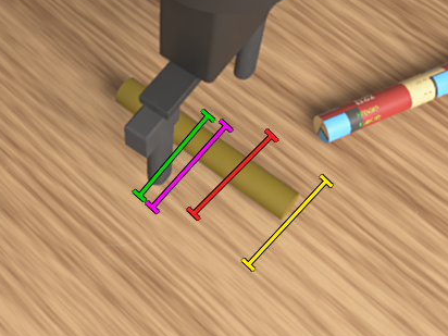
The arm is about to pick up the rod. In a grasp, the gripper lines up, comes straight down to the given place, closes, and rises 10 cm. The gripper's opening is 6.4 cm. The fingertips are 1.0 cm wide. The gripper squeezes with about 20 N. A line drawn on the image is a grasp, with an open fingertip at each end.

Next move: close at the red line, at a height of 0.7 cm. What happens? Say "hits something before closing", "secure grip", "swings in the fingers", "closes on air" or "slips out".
secure grip
